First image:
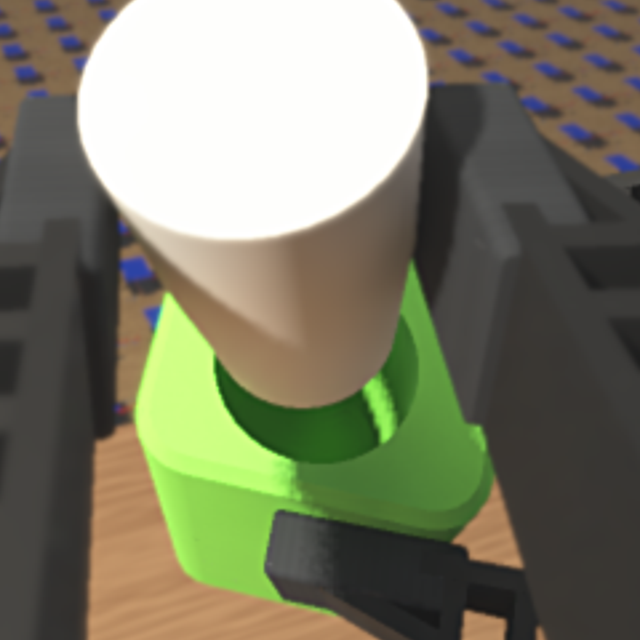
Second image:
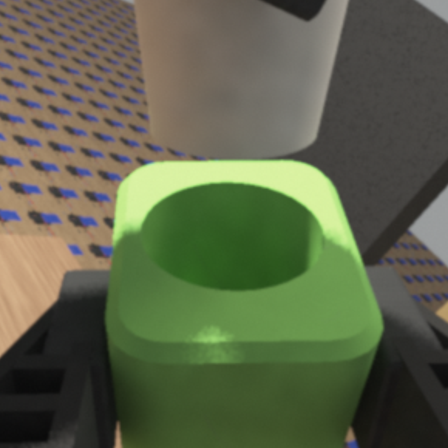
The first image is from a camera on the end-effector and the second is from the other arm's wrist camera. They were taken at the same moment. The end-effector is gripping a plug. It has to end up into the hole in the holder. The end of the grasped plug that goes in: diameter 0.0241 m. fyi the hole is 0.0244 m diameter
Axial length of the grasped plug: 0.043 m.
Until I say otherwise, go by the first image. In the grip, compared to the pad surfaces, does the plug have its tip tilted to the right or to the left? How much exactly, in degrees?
Right, 11 degrees
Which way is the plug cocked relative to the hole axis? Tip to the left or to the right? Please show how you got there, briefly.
Tip at (303, 318)
30 mm back along its center line: (269, 176)
If it were straight, that would be at (321, 183)
The difference has a component of 52.2 px to the left
At about 12.02 px/mm, that's 52.2 / 12.02 = 4.3 mm
Its rear end leans asin(4.3 / 30) = 8° that way, so its tip points to the right
Answer: Right
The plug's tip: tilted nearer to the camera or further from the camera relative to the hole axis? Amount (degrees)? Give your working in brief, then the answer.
Tip at (303, 318)
30 mm back along its center line: (269, 176)
If it were straight, that would be at (321, 183)
The difference has a component of 1.0 px further from the camera
At about 10.43 px/mm, that's 1.0 / 10.43 = 0.1 mm
Its rear end leans asin(0.1 / 30) = 0° that way
Answer: 0 degrees
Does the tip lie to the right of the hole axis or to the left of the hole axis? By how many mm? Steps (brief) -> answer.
Tip at (303, 318), hole at (315, 360)
Gap along the axis ≈ 13.3 mm
Pushed straight in, it lands at (297, 361)
Its miss has a component of 17.5 px to the left
Scale that way ≈ 8.47 px/mm
Offset = 17.5 / 8.47 = 2.1 mm
Answer: Left, 2.1 mm
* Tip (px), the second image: (233, 129)
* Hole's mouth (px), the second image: (231, 230)
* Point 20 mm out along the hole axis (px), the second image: (242, 80)
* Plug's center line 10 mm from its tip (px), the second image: (237, 38)
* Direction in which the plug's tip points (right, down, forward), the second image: [0.01, 0.80, 0.60]
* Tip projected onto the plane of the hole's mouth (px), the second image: (227, 221)
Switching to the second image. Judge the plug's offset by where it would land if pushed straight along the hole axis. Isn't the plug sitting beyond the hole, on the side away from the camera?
Yes
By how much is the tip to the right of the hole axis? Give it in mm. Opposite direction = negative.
-0.7
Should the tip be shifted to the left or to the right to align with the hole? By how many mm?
Right, 0.7 mm
